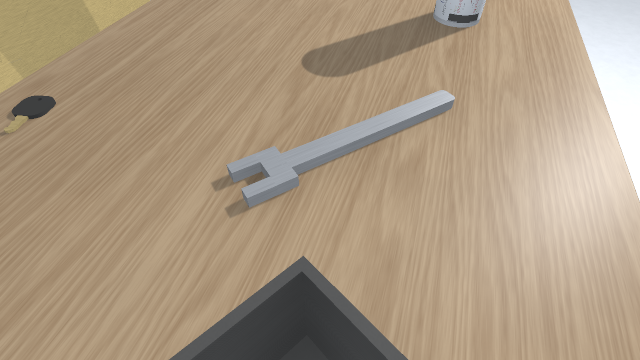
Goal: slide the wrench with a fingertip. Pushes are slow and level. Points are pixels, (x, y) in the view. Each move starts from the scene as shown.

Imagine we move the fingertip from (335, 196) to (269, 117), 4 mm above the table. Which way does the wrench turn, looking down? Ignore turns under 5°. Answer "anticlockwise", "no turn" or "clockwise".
clockwise

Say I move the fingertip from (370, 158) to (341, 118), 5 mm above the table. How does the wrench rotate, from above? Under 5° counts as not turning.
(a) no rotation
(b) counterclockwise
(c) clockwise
b

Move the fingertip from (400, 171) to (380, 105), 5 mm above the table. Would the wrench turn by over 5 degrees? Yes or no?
Yes

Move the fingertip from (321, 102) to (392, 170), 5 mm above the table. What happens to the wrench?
It slides, and turns clockwise by about 35° (seen from above).

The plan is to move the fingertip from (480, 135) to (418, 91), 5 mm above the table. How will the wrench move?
It slides, and turns counterclockwise by about 15° (seen from above).

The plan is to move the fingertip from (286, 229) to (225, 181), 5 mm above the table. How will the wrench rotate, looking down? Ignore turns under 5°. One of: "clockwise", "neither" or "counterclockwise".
clockwise

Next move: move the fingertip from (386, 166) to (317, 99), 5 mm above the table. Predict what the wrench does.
It slides, and turns counterclockwise by about 35° (seen from above).

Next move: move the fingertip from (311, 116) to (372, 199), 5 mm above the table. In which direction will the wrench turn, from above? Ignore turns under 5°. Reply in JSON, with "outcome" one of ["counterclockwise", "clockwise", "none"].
{"outcome": "counterclockwise"}

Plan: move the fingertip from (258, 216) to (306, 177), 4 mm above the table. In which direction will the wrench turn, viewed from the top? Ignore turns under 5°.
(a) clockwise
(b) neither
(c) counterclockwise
b
